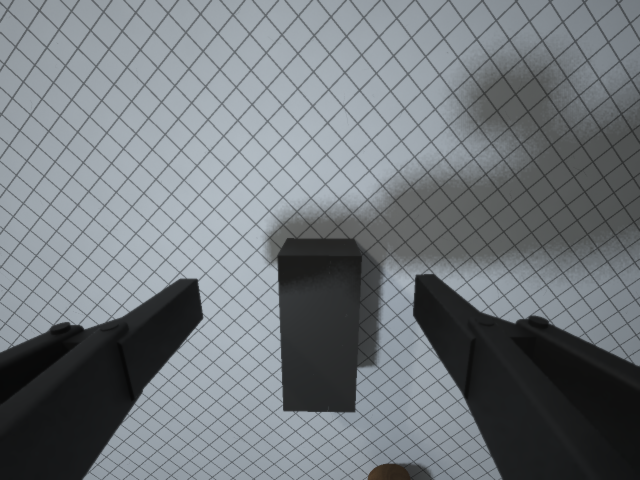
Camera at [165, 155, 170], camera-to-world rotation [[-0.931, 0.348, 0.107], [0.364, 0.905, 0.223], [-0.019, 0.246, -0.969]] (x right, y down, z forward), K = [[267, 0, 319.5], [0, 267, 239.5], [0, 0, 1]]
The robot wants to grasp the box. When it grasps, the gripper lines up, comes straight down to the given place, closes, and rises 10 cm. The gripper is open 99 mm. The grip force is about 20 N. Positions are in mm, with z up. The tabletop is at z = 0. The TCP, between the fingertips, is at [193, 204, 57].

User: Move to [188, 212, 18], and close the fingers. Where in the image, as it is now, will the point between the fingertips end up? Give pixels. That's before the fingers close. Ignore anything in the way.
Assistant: [322, 276]

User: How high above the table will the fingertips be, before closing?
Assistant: 18 mm

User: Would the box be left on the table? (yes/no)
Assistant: no

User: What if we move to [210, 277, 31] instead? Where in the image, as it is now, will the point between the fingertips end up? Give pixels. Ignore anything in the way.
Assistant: [327, 386]

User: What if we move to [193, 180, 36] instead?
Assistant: [291, 239]

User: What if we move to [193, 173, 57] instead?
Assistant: [279, 236]

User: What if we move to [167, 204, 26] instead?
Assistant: [352, 257]

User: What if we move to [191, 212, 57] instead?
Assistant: [316, 309]

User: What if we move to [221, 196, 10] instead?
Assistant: [266, 267]

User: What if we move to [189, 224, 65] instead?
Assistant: [329, 340]
